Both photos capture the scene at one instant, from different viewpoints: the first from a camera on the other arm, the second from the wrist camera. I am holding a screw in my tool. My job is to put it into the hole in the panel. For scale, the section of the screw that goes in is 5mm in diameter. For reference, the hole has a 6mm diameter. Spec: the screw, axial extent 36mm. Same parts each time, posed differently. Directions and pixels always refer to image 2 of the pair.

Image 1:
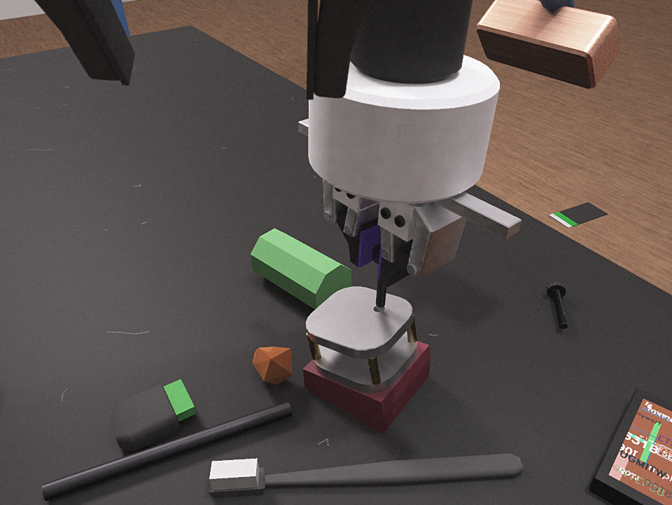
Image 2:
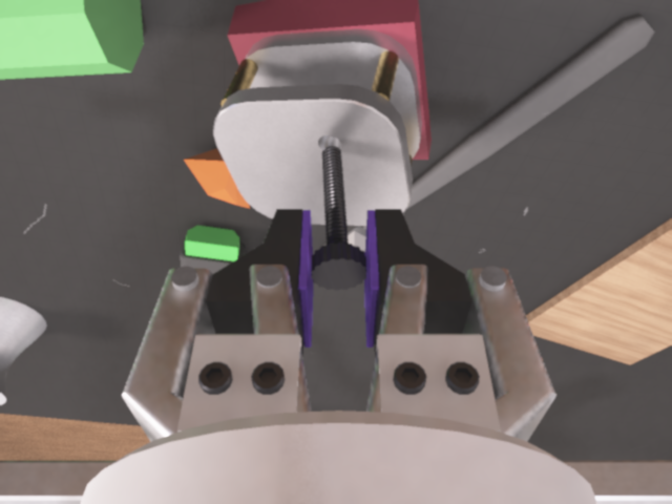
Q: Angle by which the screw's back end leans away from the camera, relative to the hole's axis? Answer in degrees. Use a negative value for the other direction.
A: -4
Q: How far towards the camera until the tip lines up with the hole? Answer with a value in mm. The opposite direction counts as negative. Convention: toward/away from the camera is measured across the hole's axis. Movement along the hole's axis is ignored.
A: -0.5
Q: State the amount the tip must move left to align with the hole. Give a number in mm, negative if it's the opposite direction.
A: 1.0
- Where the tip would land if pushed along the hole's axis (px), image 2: [334, 144]

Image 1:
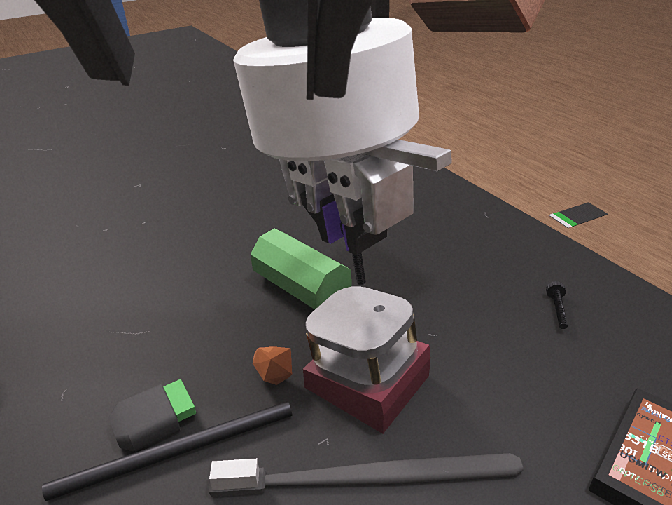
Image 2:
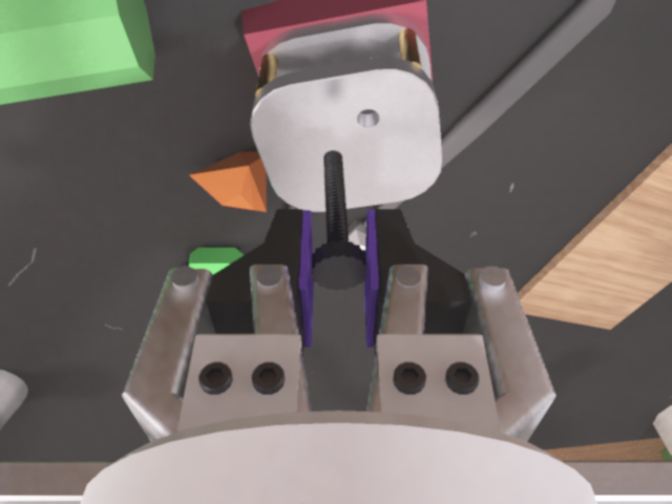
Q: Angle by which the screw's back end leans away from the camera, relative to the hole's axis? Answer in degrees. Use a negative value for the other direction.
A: 1
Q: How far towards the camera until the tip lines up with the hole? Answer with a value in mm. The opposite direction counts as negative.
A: 1.2
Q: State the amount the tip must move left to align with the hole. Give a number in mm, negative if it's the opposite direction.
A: -9.2
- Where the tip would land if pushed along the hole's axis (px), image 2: [333, 123]

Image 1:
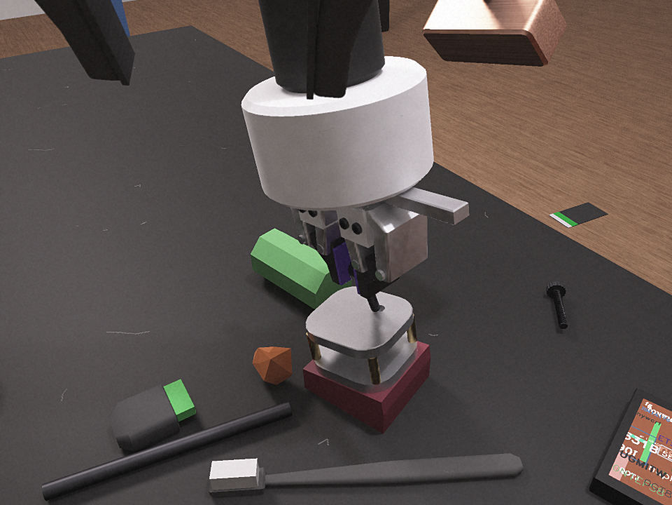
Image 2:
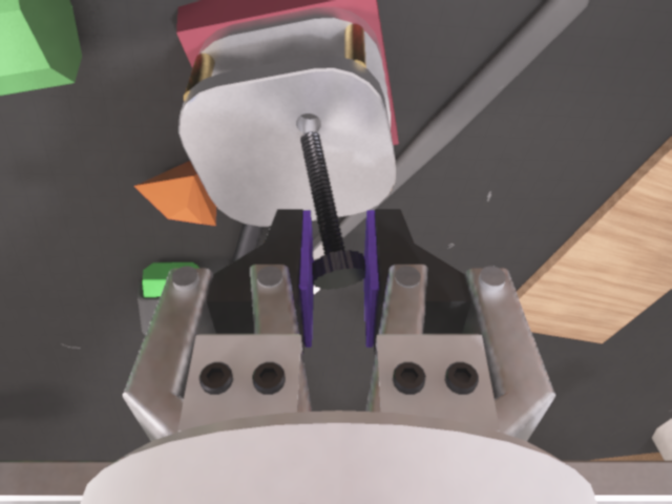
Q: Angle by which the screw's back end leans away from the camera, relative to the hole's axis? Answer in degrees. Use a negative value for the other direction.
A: 17
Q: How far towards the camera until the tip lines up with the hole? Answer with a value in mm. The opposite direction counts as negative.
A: 2.5
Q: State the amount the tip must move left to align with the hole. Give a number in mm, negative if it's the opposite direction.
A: 0.5
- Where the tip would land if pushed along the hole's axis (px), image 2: [310, 132]
